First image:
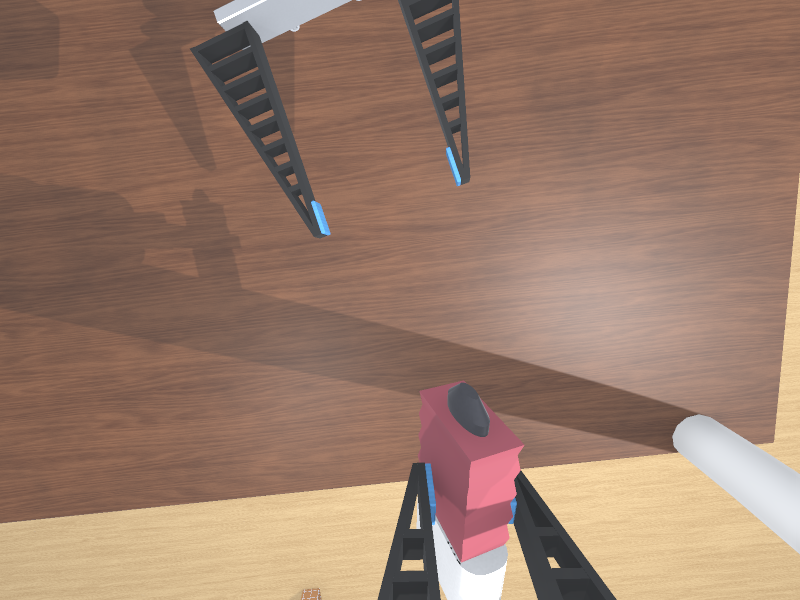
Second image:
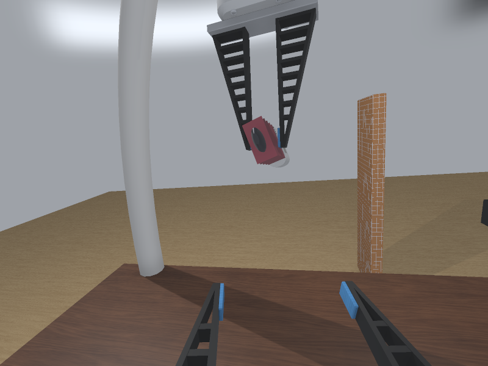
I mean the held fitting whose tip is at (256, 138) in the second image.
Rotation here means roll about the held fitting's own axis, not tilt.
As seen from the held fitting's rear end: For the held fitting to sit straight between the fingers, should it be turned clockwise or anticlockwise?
Anticlockwise
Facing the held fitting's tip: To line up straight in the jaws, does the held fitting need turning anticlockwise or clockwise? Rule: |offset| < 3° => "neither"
Clockwise
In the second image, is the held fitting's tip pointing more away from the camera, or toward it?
Toward
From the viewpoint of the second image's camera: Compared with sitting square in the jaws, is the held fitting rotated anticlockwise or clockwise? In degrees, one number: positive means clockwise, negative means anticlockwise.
-20
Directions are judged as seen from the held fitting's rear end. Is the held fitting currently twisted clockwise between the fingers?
Yes
